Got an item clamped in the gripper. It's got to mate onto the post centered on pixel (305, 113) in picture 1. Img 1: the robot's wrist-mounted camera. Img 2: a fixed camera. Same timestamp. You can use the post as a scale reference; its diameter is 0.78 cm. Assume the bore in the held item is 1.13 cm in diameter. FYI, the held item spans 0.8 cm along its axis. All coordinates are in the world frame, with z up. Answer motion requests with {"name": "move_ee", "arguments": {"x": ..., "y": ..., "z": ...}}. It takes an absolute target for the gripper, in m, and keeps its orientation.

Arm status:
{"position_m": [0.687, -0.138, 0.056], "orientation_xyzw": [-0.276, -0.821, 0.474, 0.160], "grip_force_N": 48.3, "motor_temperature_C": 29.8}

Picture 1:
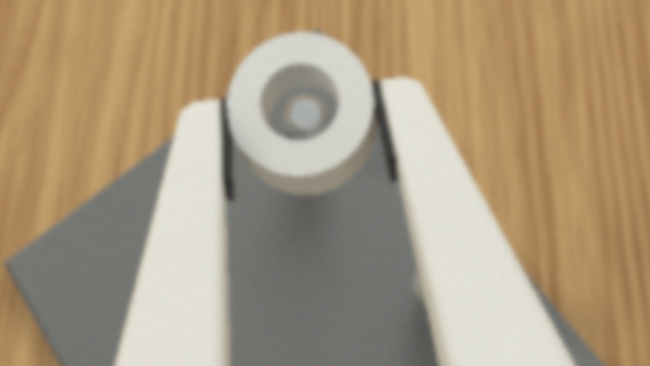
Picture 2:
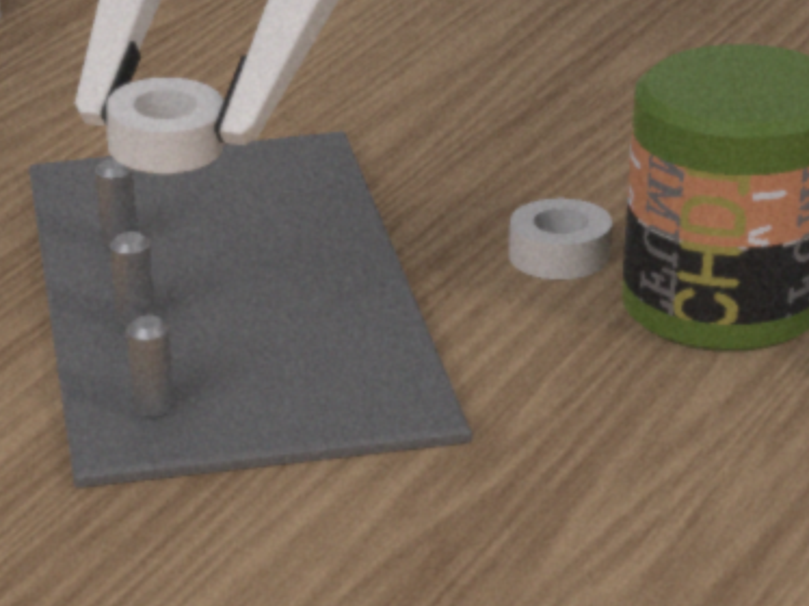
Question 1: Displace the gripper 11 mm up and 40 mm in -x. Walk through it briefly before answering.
Now at [0.687, -0.138, 0.056]
Move by [-0.040, 0.000, 0.011]
x: 0.687 - 0.040 = 0.647
y: -0.138 + 0.000 = -0.138
z: 0.056 + 0.011 = 0.067
Answer: {"name": "move_ee", "arguments": {"x": 0.647, "y": -0.138, "z": 0.067}}
